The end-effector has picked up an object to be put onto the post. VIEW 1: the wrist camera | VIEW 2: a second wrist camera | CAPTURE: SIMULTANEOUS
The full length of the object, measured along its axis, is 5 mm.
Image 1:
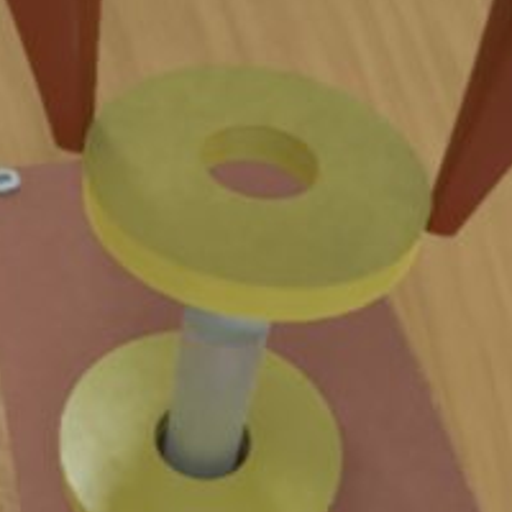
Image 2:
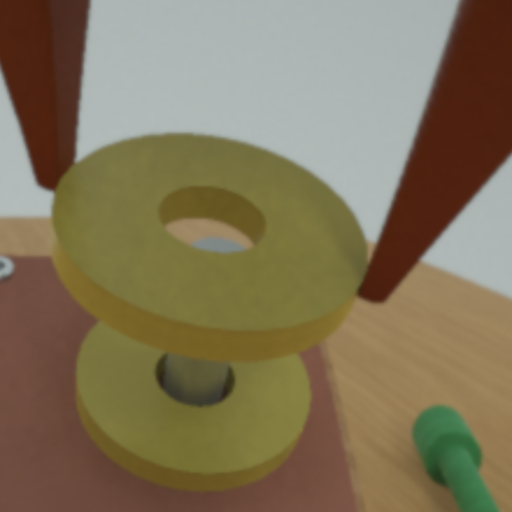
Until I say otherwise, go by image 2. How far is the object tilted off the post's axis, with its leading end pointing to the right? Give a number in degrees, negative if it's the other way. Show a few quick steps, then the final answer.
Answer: Leading end at (206, 250)
10 mm back along its center line: (219, 185)
If it were straight, that would be at (218, 186)
The difference has a component of 0.6 px to the right
At about 8.69 px/mm, that's 0.6 / 8.69 = 0.1 mm
Its back end leans asin(0.1 / 10) = 1° that way, so its leading end points to the left
Answer: -1
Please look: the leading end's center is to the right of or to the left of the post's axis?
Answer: Left
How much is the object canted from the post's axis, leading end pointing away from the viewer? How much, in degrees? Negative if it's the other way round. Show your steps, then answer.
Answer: If it were straight, the object would be seen about 51° from end-on
It's seen about 51° from end-on
Its back end leans 51 - 51 = 0°
Answer: 0
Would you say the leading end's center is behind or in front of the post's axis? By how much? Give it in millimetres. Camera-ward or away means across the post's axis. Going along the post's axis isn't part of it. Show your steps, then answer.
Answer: Image 2: leading end at (206, 250), post at (220, 259)
Image 1: leading end at (254, 196), post at (227, 314)
Let g be the gap along the axis, d the offset away from image 2's camera, and s the offset to the right in image 2
s ≈ -2.0 mm
In image 2 it looks 0.7 mm out along the axis: 0.77 g + 0.64 d + 0.01 s = 0.7
In image 1 it looks 13.9 mm out along the axis: 0.68 g - 0.72 d - 0.11 s = 13.9
Solving: g = 9.4 mm, d = -10.1 mm
Answer: In front, 10.1 mm
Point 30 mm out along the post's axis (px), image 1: (268, 95)
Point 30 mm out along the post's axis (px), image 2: (258, 73)
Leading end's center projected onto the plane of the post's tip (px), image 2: (195, 303)
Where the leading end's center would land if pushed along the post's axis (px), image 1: (242, 254)
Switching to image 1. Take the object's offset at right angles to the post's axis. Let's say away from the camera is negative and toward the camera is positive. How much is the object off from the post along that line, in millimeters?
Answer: -10.2 mm
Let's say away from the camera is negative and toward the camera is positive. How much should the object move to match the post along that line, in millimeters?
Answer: +10.2 mm
